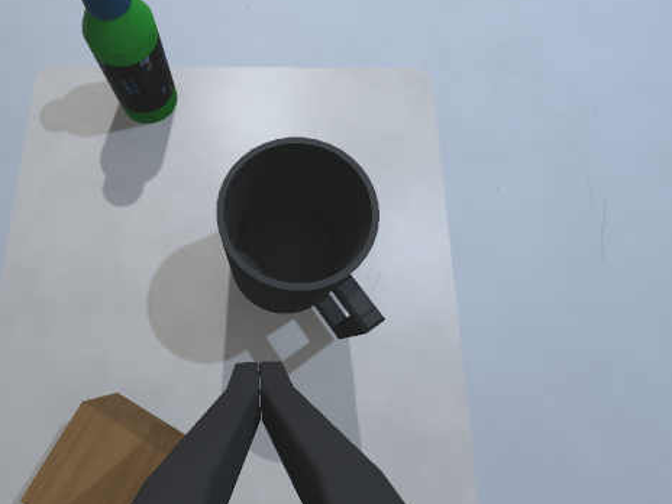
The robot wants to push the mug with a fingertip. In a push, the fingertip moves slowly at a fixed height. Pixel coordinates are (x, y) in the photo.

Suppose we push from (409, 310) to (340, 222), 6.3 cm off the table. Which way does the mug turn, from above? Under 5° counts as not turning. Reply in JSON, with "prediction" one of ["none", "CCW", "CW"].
{"prediction": "CCW"}
